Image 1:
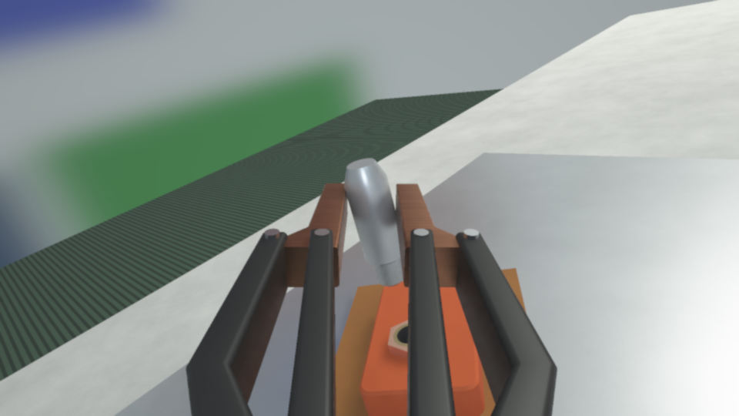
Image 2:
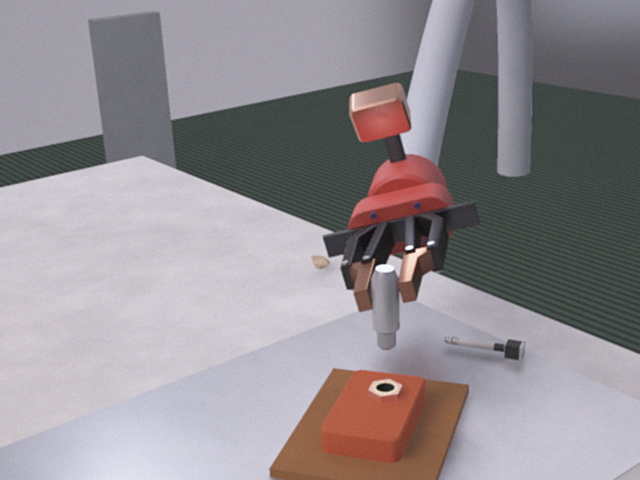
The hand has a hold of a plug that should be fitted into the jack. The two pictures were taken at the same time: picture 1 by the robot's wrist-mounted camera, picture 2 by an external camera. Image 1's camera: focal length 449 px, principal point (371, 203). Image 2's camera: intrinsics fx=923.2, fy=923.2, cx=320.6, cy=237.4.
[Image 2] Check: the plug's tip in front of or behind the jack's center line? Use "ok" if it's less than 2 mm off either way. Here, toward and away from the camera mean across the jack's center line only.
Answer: ok

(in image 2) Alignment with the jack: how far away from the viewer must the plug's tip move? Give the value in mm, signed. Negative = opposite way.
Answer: 0.0

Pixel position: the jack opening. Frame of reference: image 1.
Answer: (410, 334)

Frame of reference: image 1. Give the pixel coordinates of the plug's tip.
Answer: (392, 281)

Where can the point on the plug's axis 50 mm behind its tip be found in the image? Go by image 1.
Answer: (363, 175)

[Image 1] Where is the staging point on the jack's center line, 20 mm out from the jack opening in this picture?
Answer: (400, 298)

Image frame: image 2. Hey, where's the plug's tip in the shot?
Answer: (386, 346)

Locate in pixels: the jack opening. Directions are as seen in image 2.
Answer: (385, 387)

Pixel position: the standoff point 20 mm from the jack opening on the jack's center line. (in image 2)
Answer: (384, 360)

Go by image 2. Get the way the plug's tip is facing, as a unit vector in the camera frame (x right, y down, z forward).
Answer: [0.04, 0.93, 0.35]

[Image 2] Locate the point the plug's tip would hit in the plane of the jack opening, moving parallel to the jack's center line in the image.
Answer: (387, 387)

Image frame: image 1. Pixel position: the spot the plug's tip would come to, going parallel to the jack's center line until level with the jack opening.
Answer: (407, 335)

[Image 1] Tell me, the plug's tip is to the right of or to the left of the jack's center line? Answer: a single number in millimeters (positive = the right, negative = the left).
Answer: -1.4

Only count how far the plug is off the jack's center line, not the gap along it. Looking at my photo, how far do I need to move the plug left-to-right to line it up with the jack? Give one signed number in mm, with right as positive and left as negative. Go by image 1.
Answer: +1.4 mm
